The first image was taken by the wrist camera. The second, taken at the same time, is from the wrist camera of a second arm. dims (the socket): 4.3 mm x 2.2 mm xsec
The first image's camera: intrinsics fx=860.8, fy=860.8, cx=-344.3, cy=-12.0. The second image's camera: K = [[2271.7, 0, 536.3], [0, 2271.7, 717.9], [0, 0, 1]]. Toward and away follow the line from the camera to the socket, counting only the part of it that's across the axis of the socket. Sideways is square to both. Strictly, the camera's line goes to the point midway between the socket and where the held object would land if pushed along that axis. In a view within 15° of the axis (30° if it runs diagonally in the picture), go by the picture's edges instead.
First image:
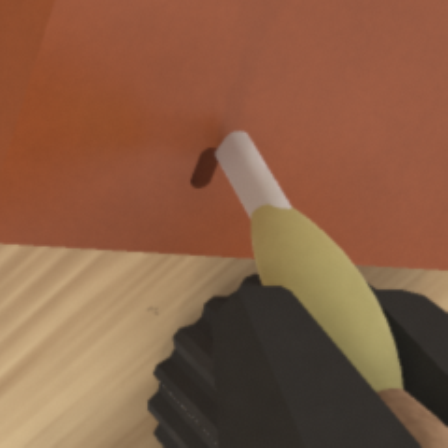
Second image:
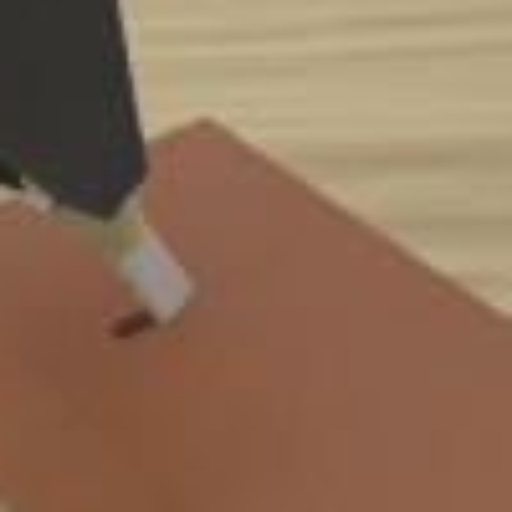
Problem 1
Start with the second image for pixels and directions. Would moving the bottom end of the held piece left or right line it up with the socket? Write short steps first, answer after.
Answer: Leading end at (173, 302), socket at (136, 324)
Gap along the axis ≈ 0.9 mm
Pushed straight in, it lands at (174, 312)
Its miss has a component of 39.1 px right
Scale that way ≈ 13.73 px/mm
Offset = 39.1 / 13.73 = 2.8 mm
Final answer: Left

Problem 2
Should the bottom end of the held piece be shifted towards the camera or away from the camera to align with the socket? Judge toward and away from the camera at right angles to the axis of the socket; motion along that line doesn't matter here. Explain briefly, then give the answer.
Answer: The second image: leading end at (173, 302), socket at (136, 324)
The first image: leading end at (230, 144), socket at (205, 168)
Let g be the gap along the axis, d the offset away from the second image's camera, and s the offset to the right in the second image
s ≈ 2.8 mm
In the second image it looks 1.3 mm out along the axis: 0.81 g + 0.58 d - 0.01 s = 1.3
In the first image it looks 0.2 mm out along the axis: 0.76 g - 0.65 d + 0.08 s = 0.2
Solving: g = 0.9 mm, d = 1.1 mm
Final answer: Towards

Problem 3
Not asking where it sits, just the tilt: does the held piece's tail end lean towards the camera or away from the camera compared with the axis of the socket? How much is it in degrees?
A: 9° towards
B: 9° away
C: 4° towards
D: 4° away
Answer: A

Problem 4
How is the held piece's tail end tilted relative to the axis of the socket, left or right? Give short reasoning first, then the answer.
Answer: Leading end at (173, 302)
10 mm back along its center line: (105, 212)
If it were straight, that would be at (160, 184)
The difference has a component of 58.3 px left
At about 14.4 px/mm, that's 58.3 / 14.4 = 4.0 mm
Its tail end leans asin(4.0 / 10) = 24° that way, so its leading end points right
Final answer: Left

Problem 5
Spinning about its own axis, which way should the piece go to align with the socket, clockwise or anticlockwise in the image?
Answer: It should go clockwise.

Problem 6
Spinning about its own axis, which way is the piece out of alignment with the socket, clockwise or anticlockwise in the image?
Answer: It's out anticlockwise.
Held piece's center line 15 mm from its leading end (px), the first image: (322, 302)
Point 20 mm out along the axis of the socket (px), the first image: (421, 316)
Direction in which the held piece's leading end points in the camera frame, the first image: [0.03, -0.67, 0.74]
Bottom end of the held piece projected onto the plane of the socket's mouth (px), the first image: (223, 139)
